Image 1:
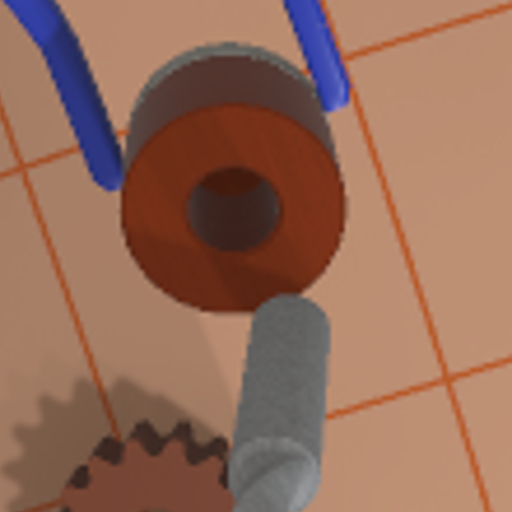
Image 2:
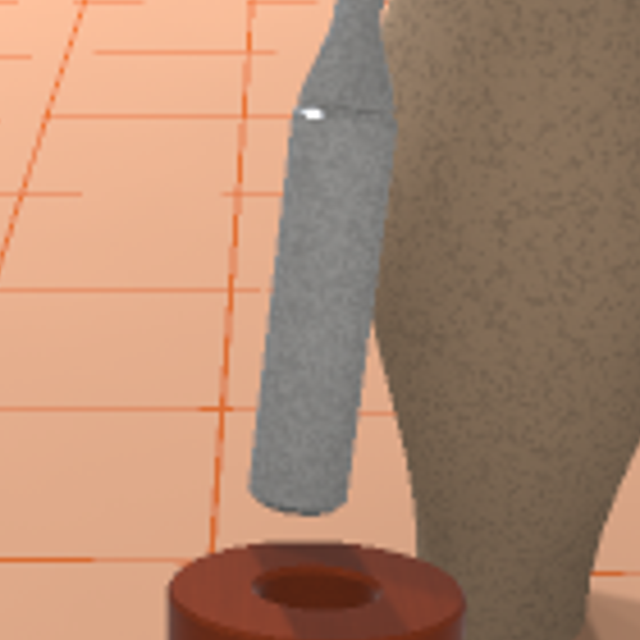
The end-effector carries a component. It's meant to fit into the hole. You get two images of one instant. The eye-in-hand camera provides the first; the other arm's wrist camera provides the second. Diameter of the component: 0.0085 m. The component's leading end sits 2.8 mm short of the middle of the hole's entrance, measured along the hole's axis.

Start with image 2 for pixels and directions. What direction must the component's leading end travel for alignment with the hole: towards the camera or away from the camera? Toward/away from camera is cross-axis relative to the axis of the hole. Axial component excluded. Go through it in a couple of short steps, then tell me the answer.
Image 2: leading end at (296,502), hole at (317,587)
Image 1: leading end at (290,328), hole at (233,212)
Let g be the gap along the axis, d the offset away from image 2's camera, and s the offset to the right in image 2
s ≈ -1.9 mm
In image 2 it looks 7.1 mm out along the axis: 0.94 g + 0.34 d = 7.1
In image 1 it looks 12.6 mm out along the axis: 0.33 g + 0.91 d + 0.24 s = 12.6
Solving: g = 2.7 mm, d = 13.4 mm
So: Towards
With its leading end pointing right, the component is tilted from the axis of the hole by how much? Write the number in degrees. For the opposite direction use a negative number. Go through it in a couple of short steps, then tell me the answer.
Leading end at (296,502)
30 mm back along its center line: (340,155)
If it were straight, that would be at (304,152)
The difference has a component of 35.7 px right
At about 12.49 px/mm, that's 35.7 / 12.49 = 2.9 mm
Its back end leans asin(2.9 / 30) = 6° that way, so its leading end points left
So: -6
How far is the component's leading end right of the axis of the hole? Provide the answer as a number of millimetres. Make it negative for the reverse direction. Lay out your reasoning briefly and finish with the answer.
Leading end at (296,502), hole at (317,587)
Gap along the axis ≈ 2.8 mm
Pushed straight in, it lands at (295,533)
Its miss has a component of 23.6 px left
Scale that way ≈ 12.17 px/mm
Offset = 23.6 / 12.17 = 1.9 mm
So: -1.9
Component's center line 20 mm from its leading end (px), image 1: (281,412)
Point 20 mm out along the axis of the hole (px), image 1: (237,281)
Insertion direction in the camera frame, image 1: [0.03, -0.52, 0.85]
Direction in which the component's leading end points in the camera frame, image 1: [0.12, -0.54, 0.83]
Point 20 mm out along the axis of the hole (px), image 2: (325,339)
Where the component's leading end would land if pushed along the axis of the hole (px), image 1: (289,318)
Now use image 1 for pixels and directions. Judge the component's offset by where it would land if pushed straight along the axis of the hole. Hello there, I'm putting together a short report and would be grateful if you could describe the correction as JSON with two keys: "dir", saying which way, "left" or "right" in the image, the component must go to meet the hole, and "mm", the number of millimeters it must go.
{"dir": "left", "mm": 4.9}
